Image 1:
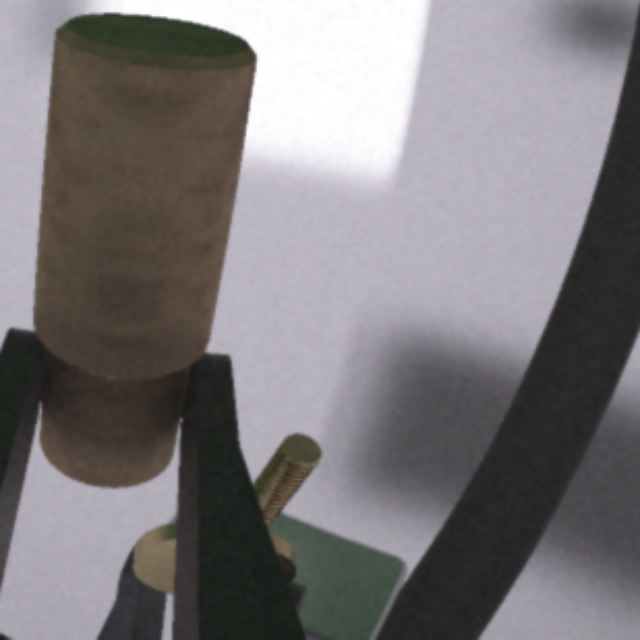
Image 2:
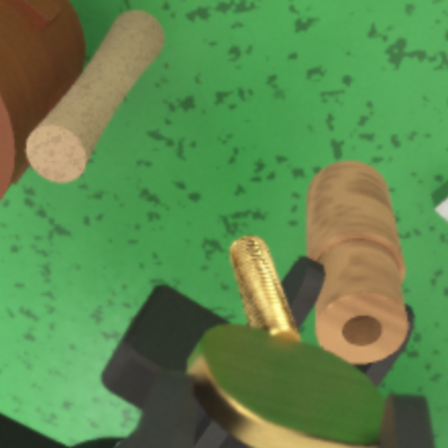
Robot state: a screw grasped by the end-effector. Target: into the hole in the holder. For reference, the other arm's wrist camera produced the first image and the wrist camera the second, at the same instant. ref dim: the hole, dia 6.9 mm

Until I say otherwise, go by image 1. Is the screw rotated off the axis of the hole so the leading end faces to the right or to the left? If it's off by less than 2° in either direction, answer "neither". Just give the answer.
right
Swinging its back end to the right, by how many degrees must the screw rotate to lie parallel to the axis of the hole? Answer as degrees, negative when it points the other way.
13
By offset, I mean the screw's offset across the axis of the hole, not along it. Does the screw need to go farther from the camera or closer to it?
Closer to the camera, by 13 mm.
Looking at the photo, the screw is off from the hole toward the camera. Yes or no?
No
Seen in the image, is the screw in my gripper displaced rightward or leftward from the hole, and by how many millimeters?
Rightward, 24 mm
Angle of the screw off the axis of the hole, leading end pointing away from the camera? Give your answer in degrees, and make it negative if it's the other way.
-3
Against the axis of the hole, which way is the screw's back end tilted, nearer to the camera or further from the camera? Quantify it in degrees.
further, 3°
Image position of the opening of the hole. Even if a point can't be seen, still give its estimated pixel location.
(106, 443)
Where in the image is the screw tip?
(303, 447)
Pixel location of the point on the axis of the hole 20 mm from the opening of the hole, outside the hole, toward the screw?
(94, 543)
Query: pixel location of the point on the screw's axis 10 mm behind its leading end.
(272, 490)
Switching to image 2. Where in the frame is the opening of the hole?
(362, 330)
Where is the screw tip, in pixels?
(248, 250)
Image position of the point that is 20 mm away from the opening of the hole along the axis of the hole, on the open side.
(370, 411)
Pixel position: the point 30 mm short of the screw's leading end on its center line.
(290, 384)
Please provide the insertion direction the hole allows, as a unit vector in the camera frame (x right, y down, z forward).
[0.00, -0.30, 0.95]
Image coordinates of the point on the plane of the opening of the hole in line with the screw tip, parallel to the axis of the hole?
(250, 232)
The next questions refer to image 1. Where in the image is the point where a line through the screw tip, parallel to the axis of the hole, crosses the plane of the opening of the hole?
(312, 418)
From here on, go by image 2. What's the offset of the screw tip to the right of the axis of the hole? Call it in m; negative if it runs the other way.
-0.018
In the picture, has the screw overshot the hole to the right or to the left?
It has overshot to the left.
